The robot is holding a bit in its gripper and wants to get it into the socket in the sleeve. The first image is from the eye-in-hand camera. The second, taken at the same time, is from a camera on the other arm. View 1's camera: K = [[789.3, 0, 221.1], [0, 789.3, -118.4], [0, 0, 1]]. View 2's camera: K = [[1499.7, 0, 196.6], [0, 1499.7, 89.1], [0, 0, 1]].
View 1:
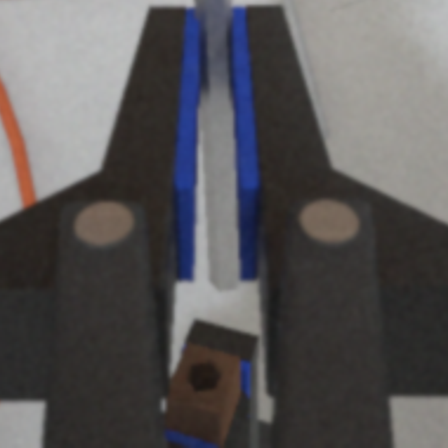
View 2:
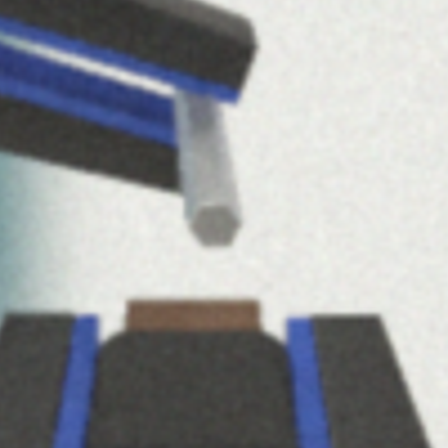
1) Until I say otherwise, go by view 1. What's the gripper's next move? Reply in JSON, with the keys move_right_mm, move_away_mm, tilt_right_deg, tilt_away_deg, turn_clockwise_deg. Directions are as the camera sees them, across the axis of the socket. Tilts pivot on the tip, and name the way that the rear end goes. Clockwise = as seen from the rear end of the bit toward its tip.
{"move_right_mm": -3.3, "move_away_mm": -0.8, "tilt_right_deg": 3, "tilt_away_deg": 2, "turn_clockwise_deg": -4}
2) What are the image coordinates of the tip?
(226, 280)
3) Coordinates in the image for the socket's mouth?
(203, 374)
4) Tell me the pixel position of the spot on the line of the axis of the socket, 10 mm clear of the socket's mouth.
(203, 320)
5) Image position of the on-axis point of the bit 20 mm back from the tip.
(220, 164)
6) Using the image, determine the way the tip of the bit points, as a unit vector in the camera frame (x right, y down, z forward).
[0.04, 0.95, 0.30]
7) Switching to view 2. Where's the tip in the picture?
(215, 225)
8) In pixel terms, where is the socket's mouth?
(192, 350)
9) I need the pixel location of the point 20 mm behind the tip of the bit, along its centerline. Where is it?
(204, 149)
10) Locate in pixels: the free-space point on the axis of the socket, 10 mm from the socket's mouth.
(193, 290)
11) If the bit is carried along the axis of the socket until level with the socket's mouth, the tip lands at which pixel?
(217, 315)
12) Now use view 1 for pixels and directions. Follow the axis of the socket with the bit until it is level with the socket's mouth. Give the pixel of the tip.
(225, 370)
